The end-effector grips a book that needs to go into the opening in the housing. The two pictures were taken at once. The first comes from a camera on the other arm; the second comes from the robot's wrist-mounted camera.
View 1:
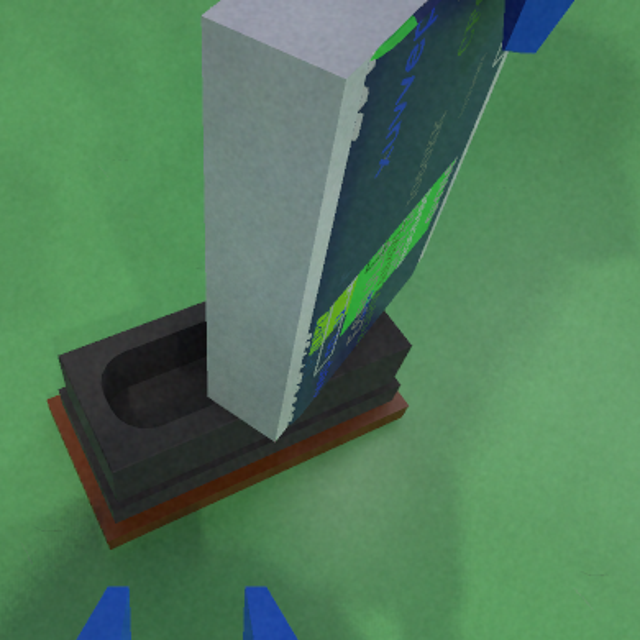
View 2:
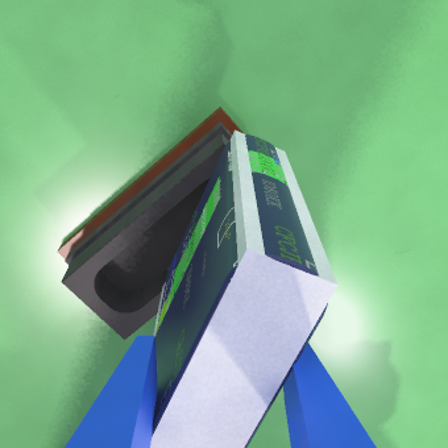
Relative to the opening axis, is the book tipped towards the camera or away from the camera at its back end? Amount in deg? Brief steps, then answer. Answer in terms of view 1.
If it were straight, the book would be seen about 39° from end-on
It's seen about 36° from end-on
Its back end leans 39 - 36 = 3° towards the camera, so its leading end points away from the camera
Answer: 3° towards
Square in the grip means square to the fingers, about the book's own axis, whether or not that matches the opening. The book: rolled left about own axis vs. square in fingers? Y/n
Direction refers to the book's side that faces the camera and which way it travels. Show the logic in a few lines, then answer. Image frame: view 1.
Across its leading end, its midline runs from (288, 302) to (356, 341)
Square in the fingers, that would run from (282, 314) to (361, 329)
So it's rolled about 24° left
Answer: Yes
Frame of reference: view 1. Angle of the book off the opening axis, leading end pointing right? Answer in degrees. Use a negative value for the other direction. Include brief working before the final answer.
Leading end at (321, 321)
50 mm back along its center line: (357, 178)
If it were straight, that would be at (372, 174)
The difference has a component of 13.3 px left
At about 5.03 px/mm, that's 13.3 / 5.03 = 2.6 mm
Its back end leans asin(2.6 / 50) = 3° that way, so its leading end points right
Answer: 3
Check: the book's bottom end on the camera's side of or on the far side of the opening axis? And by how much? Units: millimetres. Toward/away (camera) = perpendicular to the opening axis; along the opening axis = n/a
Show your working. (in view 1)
View 1: leading end at (321, 321), opening at (237, 349)
View 2: leading end at (221, 221), opening at (171, 246)
Let g be the gap along the axis, d the offset away from view 1's camera, and s the offset to the right in view 1
s ≈ 19.9 mm
In view 1 it looks 11.0 mm out along the axis: 0.57 g + 0.82 d - 0.08 s = 11.0
In view 2 it looks -11.4 mm out along the axis: 0.41 g - 0.91 d - 0.08 s = -11.4
Solving: g = 4.0 mm, d = 12.6 mm
Answer: 12.6 mm to the far side
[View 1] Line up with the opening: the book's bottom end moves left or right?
Left
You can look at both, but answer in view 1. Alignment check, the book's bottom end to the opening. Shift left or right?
Left
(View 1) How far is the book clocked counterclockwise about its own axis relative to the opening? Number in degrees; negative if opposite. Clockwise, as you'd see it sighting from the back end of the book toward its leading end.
26
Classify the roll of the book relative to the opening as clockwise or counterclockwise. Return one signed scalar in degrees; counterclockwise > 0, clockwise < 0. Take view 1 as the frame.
26
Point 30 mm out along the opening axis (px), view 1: (249, 276)
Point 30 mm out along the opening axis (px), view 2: (168, 282)
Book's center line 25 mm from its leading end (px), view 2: (221, 249)
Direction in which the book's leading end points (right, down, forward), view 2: [0.00, -0.32, 0.95]
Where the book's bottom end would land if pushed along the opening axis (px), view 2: (221, 217)
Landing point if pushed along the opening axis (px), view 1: (318, 330)
